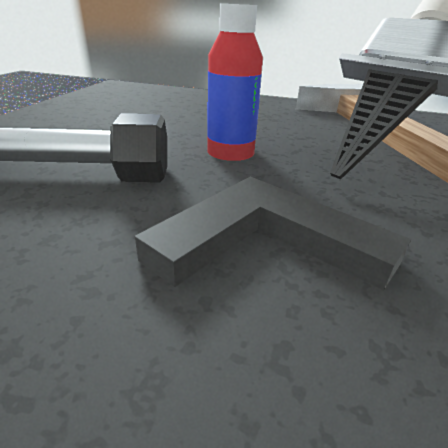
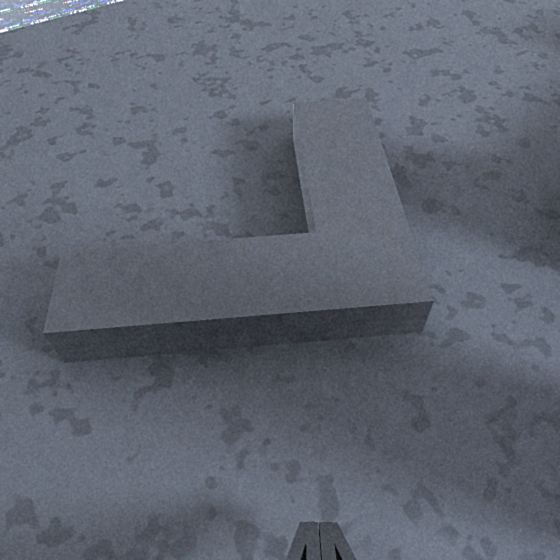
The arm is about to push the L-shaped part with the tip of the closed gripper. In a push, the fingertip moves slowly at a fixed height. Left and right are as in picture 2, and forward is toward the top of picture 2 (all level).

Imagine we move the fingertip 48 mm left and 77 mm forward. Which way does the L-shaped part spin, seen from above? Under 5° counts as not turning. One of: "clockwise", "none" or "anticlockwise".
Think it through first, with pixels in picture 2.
The push goes from (318, 532) to (152, 259).
In picture 2, it goes mostly up.
The center of mass is at (285, 240). Projected to the push's height, it's at (285, 233).
The push's line passes left of the center of mass.
Pushing up, left of the center of mass, turns it clockwise.
Answer: clockwise

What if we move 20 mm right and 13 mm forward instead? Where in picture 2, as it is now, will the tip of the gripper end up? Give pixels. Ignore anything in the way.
(400, 469)

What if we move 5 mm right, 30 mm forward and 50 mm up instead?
(350, 280)
